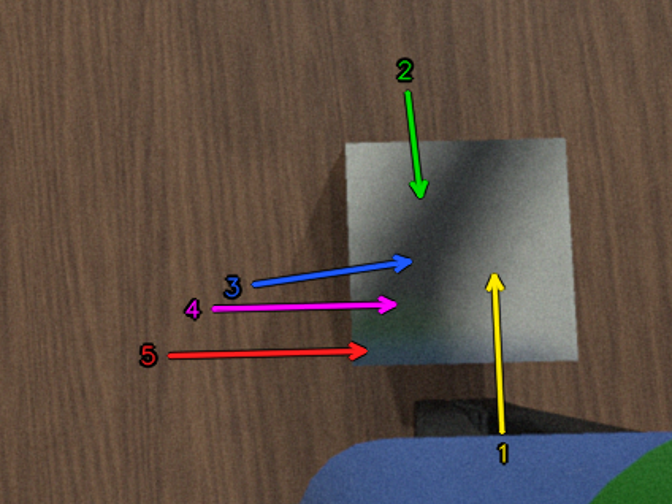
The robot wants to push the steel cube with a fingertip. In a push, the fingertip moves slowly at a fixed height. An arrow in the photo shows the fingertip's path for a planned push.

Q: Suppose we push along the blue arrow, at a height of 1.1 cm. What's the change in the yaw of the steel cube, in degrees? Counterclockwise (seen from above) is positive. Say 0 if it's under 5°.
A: 0

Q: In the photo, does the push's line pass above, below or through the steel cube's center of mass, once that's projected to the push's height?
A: Through it

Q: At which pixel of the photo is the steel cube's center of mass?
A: (438, 255)

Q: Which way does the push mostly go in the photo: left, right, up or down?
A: right

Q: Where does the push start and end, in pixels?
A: From (254, 284) to (408, 261)
